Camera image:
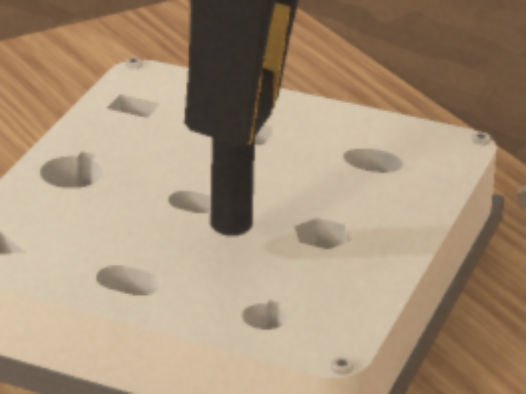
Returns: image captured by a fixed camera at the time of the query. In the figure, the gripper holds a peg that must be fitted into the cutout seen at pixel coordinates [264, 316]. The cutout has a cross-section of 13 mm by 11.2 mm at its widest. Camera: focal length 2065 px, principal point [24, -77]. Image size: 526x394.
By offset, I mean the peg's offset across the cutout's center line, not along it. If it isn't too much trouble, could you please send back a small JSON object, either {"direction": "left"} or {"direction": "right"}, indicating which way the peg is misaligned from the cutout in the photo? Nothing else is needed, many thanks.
{"direction": "left"}
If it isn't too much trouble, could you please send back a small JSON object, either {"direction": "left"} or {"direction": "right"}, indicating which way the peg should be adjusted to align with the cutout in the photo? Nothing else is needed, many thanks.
{"direction": "right"}
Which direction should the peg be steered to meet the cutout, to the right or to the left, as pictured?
It should be steered to the right.
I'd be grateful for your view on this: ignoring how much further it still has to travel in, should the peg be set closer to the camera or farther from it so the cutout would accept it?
closer
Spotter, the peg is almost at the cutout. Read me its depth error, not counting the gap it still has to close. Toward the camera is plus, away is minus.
-30 mm
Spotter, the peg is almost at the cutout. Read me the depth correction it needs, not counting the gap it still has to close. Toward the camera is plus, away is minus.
+30 mm
